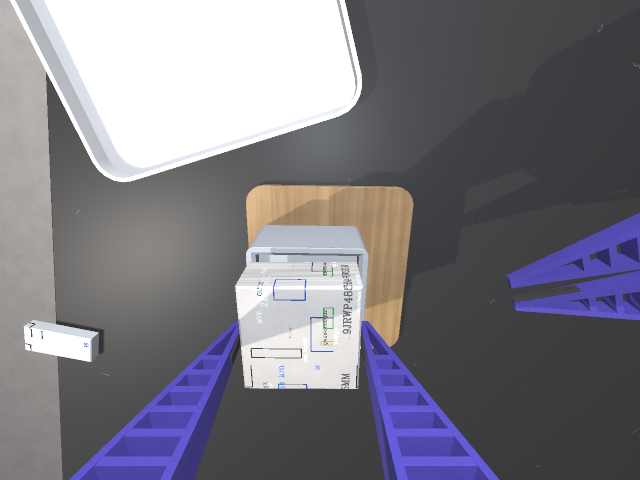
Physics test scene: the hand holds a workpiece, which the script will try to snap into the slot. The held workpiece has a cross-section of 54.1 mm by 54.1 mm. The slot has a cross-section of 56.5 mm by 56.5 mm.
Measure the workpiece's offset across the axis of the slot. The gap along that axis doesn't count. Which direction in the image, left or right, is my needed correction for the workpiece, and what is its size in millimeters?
Right, 2 mm

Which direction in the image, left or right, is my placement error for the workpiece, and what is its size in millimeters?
Left, 2 mm

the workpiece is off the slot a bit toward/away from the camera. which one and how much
toward, 3 mm

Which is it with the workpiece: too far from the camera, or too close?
Too close to the camera, 3 mm.
